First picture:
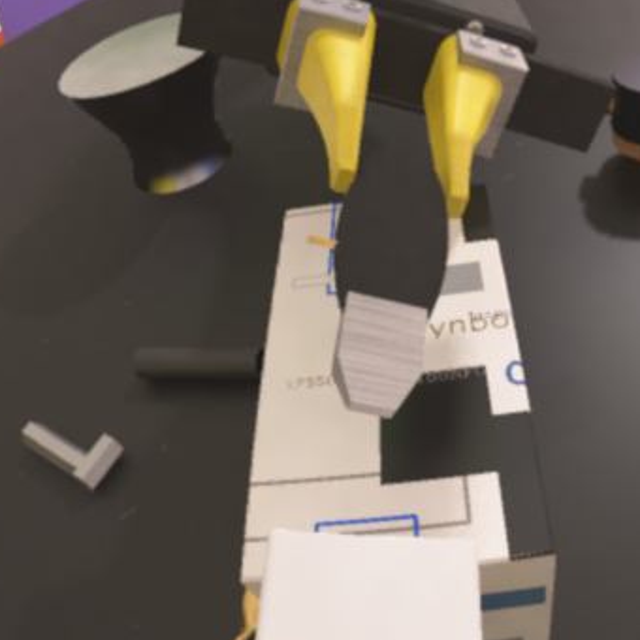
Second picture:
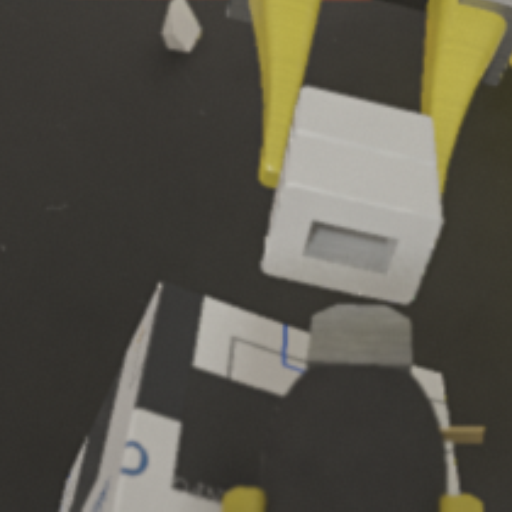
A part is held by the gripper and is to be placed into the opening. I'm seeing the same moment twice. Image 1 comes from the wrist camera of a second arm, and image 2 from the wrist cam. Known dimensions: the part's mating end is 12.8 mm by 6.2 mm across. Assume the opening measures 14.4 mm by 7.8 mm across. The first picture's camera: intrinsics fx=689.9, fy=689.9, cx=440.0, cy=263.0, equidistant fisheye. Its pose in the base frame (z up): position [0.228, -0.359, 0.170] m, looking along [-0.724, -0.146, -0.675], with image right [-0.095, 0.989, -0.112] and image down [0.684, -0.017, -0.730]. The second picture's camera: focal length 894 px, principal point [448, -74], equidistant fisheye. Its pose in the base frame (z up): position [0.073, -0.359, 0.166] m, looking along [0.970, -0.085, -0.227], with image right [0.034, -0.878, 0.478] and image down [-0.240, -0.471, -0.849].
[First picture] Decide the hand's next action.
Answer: Tilt the part's tail end 3° left and 12° away from the camera, pivoting on its leading end. Roll it 13° clockwise, as seen from its tail end. Move the part 1.2 mm right and 5.4 mm away from the camera. Then guide it straight in.
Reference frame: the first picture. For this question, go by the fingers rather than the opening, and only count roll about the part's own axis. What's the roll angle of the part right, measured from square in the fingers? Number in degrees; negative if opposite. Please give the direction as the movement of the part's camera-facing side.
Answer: 0
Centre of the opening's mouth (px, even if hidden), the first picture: [372, 564]
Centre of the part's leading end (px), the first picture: [371, 410]
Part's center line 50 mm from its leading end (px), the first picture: [403, 163]
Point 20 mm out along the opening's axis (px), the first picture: [377, 442]
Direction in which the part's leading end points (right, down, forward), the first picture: [-0.06, 0.80, -0.59]
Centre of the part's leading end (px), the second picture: [362, 315]
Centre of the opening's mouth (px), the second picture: [350, 247]
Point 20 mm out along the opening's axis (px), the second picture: [346, 329]
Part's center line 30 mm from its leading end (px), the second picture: [355, 444]
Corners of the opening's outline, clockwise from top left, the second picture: [312, 219], [399, 239], [386, 274], [301, 255]
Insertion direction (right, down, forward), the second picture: [-0.06, -0.29, 0.95]
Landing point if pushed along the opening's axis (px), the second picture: [364, 224]
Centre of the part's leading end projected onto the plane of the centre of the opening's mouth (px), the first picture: [363, 548]
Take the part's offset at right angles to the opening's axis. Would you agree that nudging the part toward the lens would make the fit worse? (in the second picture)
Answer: Yes
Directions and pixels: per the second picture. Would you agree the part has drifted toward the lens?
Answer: Yes
